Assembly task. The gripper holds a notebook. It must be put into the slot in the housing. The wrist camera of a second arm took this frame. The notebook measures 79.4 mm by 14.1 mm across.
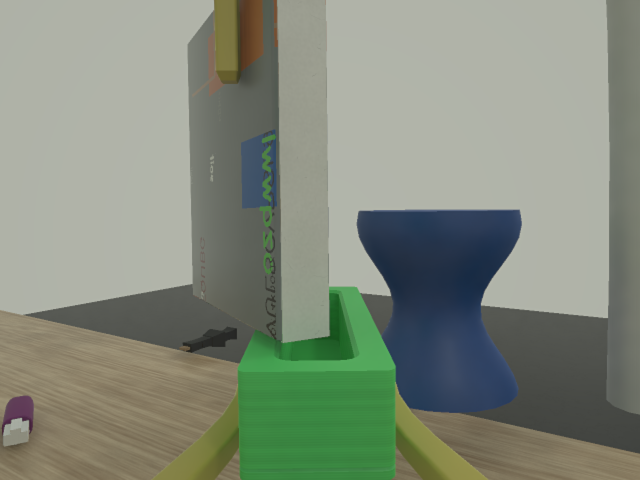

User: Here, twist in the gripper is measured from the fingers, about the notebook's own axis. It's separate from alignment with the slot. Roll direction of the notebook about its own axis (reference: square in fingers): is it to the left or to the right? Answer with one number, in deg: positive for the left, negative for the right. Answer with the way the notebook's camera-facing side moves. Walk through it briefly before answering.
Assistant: Across its leading end, its midline runs from (226, 313) to (267, 308)
Square in the fingers, that would run from (225, 311) to (268, 310)
So it's rolled about 28° to the right
Answer: -28
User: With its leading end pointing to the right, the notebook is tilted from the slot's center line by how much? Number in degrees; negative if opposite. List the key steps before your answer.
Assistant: Leading end at (247, 311)
50 mm back along its center line: (244, 145)
If it were straight, that would be at (244, 145)
The difference has a component of 0.1 px to the left
At about 3.38 px/mm, that's 0.1 / 3.38 = 0.0 mm
Its back end leans asin(0.0 / 50) = 0° that way
Answer: 0
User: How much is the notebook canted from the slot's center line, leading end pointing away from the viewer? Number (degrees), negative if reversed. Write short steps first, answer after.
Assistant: Leading end at (247, 311)
50 mm back along its center line: (244, 145)
If it were straight, that would be at (244, 145)
The difference has a component of 0.7 px away from the viewer
At about 0.46 px/mm, that's 0.7 / 0.46 = 1.5 mm
Its back end leans asin(1.5 / 50) = 2° that way, so its leading end points toward the viewer
Answer: -2
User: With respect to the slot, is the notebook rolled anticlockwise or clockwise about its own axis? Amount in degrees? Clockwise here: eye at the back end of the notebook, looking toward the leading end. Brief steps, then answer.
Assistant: Across its leading end, its midline runs from (226, 313) to (267, 308)
Matched to the slot, that would run from (225, 311) to (268, 310)
So it's rolled about 28° anticlockwise
Answer: 28 deg anticlockwise
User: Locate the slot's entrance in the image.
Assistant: (316, 315)
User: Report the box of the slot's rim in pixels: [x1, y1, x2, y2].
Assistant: [277, 290, 356, 359]
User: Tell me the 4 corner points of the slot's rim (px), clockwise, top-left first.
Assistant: (293, 290), (338, 290), (356, 358), (277, 359)
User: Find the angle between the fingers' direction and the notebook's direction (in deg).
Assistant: 3
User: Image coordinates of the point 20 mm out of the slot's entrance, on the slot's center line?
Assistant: (315, 249)
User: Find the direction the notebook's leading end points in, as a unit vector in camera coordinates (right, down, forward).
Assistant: [0.01, 1.00, 0.04]
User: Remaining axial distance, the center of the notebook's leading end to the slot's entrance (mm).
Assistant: 1.3 mm
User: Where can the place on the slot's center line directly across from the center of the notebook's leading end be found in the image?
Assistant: (316, 310)
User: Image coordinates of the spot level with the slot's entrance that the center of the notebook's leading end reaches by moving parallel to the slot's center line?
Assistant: (247, 315)
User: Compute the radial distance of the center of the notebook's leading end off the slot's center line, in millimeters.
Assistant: 21.0
